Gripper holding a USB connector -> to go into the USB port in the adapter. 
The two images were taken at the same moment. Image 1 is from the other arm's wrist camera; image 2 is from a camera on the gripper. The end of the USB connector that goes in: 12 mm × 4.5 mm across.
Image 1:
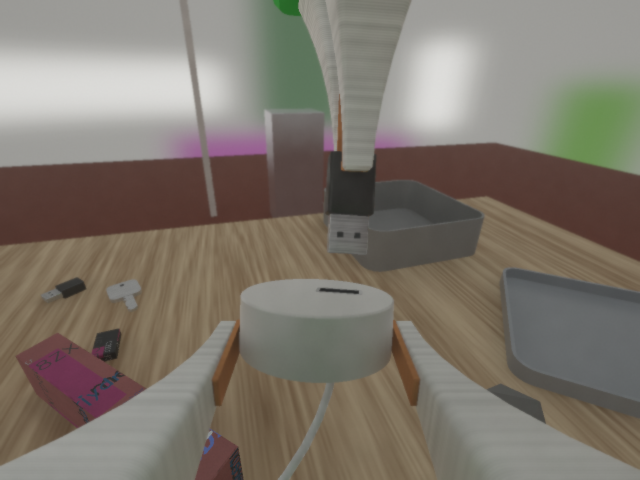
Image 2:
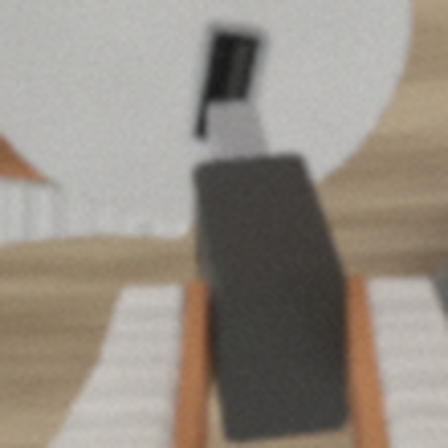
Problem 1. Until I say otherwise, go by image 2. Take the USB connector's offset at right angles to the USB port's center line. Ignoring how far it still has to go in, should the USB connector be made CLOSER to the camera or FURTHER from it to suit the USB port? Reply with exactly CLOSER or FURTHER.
CLOSER
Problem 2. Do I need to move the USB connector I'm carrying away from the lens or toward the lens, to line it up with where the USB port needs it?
I need to move it toward the lens.
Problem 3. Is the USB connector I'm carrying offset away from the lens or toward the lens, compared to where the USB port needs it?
It's offset away from the lens.
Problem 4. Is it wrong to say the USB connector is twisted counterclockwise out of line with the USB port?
No
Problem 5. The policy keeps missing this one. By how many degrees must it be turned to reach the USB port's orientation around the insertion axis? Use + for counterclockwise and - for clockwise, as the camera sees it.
-13°
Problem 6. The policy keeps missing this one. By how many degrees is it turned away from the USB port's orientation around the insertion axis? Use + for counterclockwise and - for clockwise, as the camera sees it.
13°
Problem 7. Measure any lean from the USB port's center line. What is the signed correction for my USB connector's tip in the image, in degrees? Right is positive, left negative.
5°
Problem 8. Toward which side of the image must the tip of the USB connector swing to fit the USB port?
Right
